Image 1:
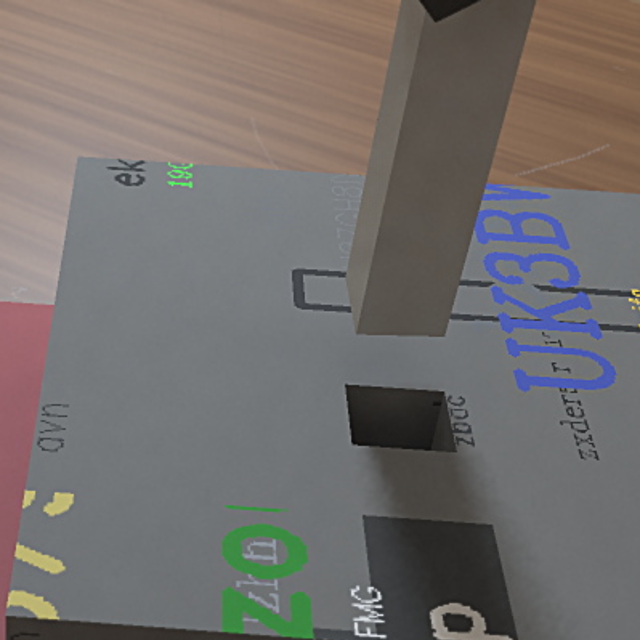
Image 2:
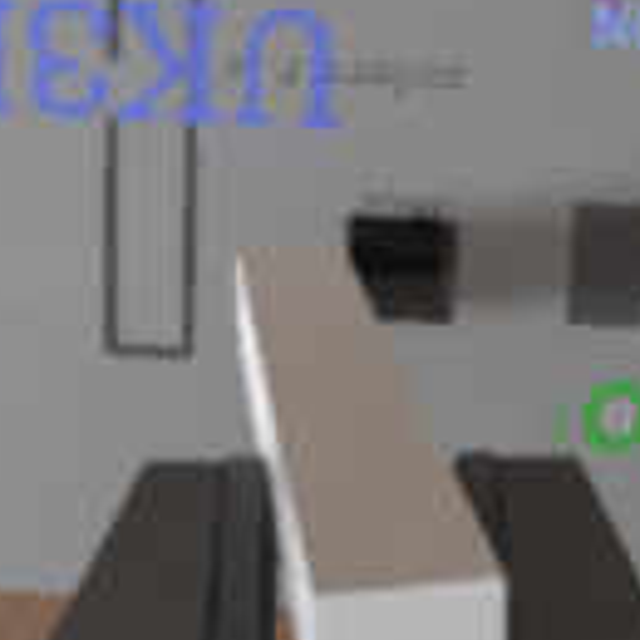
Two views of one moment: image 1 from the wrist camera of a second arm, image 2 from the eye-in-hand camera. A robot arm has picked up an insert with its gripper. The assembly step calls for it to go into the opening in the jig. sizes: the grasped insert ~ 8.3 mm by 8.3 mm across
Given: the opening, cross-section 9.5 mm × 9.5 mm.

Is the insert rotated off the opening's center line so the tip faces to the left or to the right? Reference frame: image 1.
Left

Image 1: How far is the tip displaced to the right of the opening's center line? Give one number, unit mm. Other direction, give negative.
-2.5

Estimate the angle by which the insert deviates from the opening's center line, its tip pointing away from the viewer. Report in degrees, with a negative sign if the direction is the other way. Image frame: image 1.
+7

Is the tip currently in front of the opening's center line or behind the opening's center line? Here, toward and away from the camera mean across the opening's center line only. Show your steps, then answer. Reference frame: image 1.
Image 1: tip at (394,306), opening at (399,417)
Image 2: tip at (289,294), opening at (401,270)
Let g be the gap along the axis, d the offset away from image 1's camera, and s the offset to the right in image 1
s ≈ -2.5 mm
In image 1 it looks 10.2 mm out along the axis: 0.81 g + 0.58 d + 0.01 s = 10.2
In image 2 it looks -9.2 mm across the axis (right is positive): -0.93 d + 0.38 s = -9.2
Solving: g = 6.3 mm, d = 8.9 mm
So: Behind
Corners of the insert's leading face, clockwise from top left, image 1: (345,277), (430,280), (444,336), (355,334)
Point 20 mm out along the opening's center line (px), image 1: (439,227)
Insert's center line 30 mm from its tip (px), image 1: (461,19)
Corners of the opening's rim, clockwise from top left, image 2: (348,214), (460,218), (453,324), (343,320)
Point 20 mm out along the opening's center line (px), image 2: (412,346)
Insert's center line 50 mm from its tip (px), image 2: (386,594)
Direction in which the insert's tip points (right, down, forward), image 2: [-0.16, -0.12, 0.98]
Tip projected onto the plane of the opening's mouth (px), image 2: (292,273)
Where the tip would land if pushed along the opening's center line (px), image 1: (383,360)
